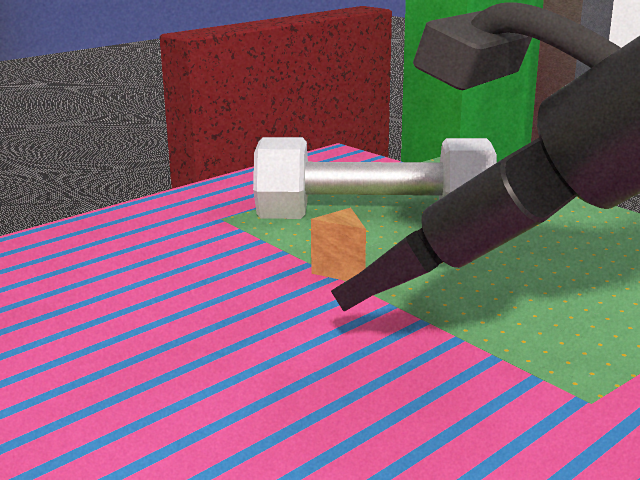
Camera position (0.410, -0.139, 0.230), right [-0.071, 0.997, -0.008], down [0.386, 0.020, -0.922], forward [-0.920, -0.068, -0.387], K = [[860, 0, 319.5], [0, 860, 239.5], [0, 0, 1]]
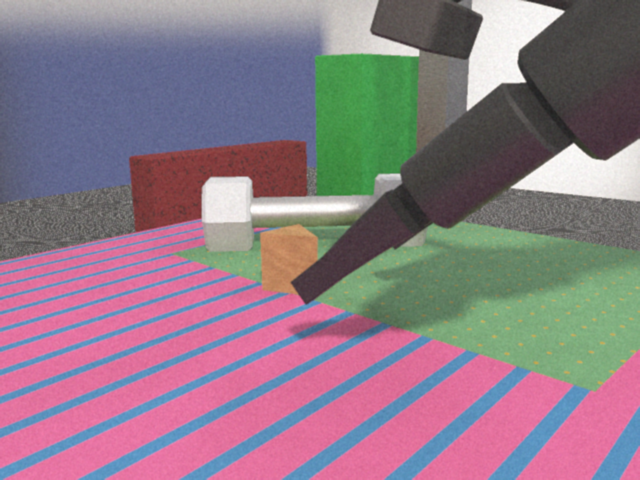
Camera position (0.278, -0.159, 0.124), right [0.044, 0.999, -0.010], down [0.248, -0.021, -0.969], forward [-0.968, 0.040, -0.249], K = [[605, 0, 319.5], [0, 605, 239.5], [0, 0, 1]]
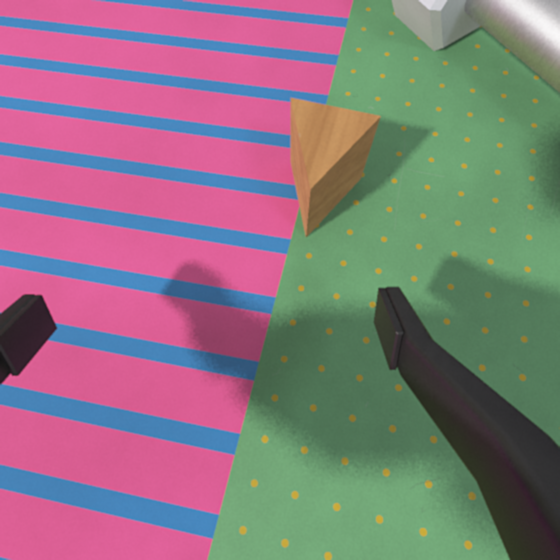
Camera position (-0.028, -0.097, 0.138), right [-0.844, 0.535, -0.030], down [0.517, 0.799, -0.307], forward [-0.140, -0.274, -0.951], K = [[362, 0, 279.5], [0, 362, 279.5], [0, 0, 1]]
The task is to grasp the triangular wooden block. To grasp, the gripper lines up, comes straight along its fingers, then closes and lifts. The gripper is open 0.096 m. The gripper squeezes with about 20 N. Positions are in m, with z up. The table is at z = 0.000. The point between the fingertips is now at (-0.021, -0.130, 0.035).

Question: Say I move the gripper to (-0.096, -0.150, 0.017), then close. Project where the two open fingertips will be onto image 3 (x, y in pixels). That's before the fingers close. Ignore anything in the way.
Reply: (242, 177) and (493, 169)

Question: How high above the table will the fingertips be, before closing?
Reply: 0.017 m

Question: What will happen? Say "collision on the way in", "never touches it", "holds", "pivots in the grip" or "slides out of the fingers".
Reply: holds
